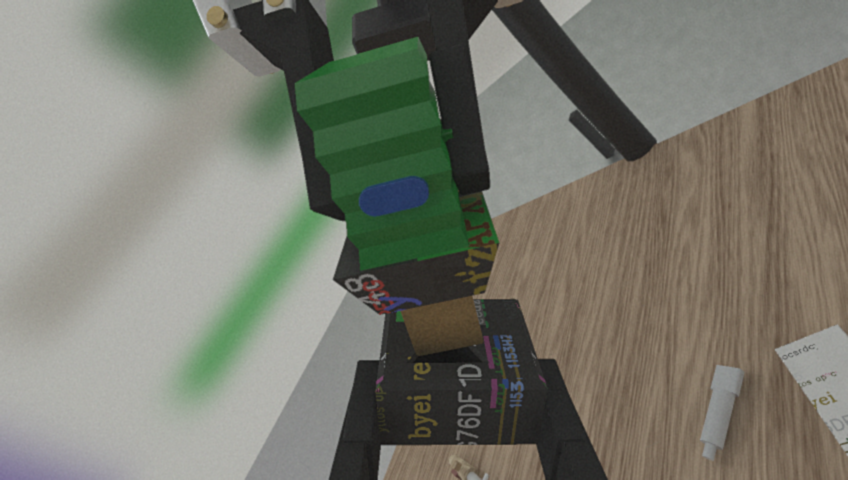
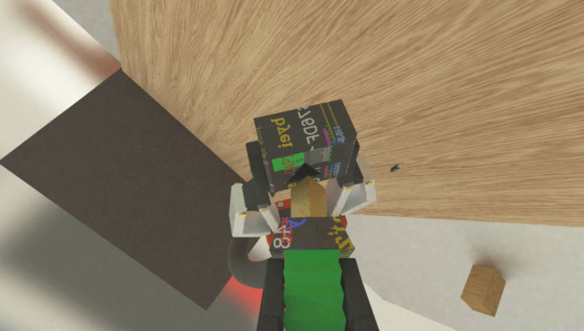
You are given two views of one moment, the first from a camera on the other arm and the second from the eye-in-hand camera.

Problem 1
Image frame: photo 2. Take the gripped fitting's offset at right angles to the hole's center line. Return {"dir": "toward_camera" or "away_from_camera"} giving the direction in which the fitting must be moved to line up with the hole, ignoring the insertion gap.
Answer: {"dir": "toward_camera"}

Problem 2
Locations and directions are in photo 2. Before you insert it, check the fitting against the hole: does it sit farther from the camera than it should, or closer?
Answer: Farther

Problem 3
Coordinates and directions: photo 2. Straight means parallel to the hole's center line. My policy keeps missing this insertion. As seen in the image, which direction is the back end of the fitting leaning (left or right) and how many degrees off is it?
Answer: Left, 14 degrees

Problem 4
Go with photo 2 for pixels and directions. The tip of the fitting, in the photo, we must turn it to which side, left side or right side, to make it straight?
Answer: left
